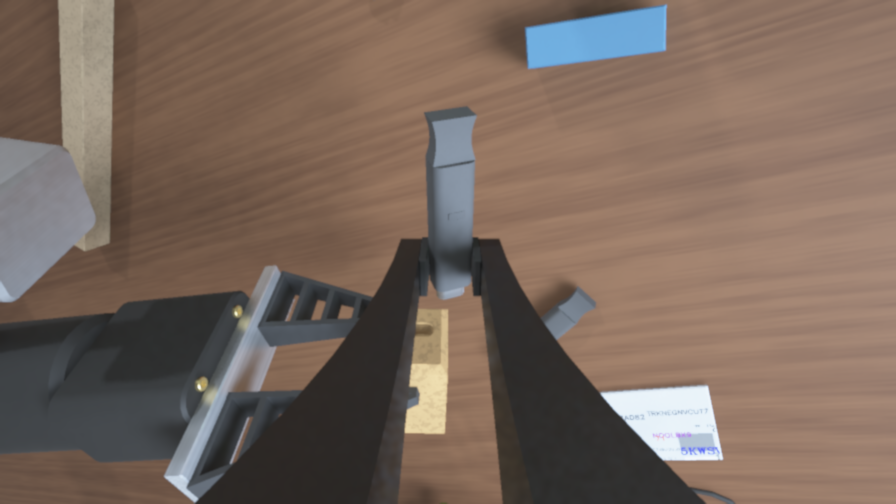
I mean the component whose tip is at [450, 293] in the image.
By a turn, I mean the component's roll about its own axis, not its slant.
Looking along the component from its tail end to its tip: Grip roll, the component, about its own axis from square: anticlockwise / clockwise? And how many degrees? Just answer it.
Anticlockwise, 21 deg
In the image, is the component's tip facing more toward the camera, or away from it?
Away
